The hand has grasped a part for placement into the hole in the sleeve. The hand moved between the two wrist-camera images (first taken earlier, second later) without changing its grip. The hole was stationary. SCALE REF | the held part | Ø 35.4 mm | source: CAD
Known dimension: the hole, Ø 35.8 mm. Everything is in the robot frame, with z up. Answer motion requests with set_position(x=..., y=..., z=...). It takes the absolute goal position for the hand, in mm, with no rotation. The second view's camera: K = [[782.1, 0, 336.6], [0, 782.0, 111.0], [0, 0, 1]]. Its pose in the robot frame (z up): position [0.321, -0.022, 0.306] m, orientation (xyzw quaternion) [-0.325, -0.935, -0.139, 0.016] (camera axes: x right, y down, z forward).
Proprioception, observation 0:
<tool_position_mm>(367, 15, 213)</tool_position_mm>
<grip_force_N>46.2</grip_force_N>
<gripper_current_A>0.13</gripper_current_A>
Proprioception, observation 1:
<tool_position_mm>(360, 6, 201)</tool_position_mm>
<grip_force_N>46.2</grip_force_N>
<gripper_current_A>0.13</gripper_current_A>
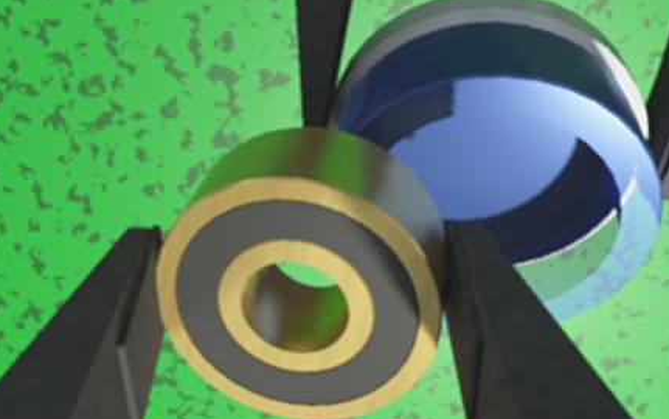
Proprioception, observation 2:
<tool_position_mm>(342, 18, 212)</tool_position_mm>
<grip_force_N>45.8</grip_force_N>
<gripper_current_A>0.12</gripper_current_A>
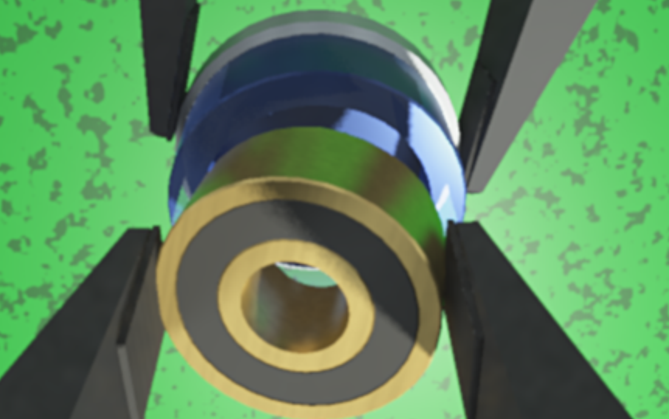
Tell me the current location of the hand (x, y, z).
(342, 18, 212)
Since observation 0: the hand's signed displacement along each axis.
(-25, 3, -1)
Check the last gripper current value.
0.12 A
